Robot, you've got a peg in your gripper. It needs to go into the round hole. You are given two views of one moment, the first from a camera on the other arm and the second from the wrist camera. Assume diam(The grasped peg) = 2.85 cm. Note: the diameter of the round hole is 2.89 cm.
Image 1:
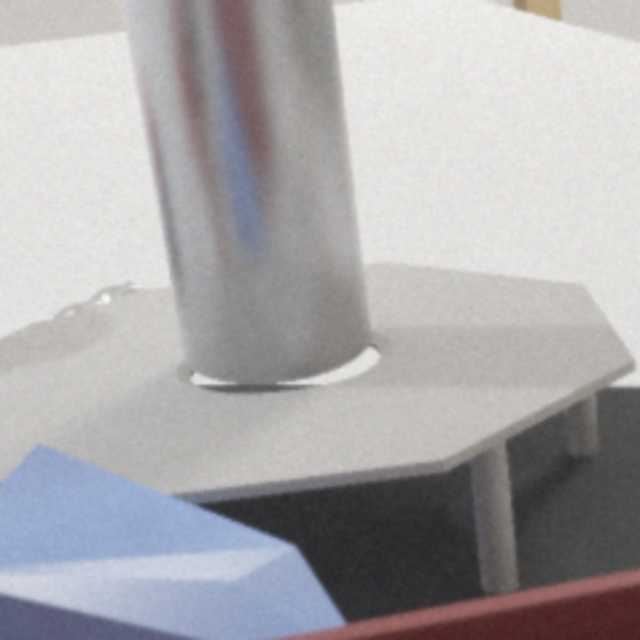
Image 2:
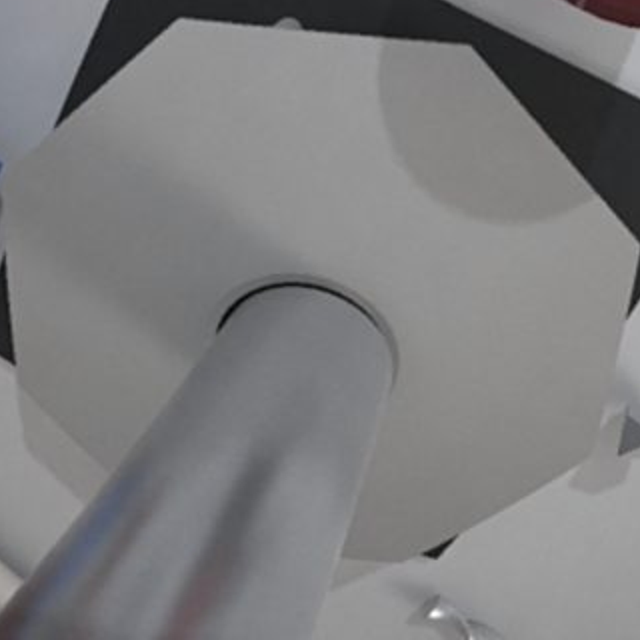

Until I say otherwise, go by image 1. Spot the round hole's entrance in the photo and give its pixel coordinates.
[284, 358]
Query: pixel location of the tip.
[278, 344]
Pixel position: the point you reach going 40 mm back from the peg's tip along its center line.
[239, 77]
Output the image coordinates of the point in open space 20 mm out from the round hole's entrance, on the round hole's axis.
[265, 226]
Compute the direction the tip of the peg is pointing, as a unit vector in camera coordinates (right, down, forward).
[0.06, 0.83, 0.55]
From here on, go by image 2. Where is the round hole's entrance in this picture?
[299, 358]
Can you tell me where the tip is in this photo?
[305, 361]
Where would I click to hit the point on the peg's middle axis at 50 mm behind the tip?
[194, 577]
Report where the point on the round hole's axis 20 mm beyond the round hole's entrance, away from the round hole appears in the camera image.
[280, 429]
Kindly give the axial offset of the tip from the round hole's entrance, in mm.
1.8 mm
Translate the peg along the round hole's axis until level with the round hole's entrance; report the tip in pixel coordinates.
[306, 356]
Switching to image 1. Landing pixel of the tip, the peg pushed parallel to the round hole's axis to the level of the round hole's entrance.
[280, 356]
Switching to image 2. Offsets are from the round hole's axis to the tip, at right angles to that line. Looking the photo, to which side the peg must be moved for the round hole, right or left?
Left
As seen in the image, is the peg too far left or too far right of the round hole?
Too far right
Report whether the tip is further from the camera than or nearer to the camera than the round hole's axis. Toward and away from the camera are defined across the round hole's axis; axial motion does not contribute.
nearer
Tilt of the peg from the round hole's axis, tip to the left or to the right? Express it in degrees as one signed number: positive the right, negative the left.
7
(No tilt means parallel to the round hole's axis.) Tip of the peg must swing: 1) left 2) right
1
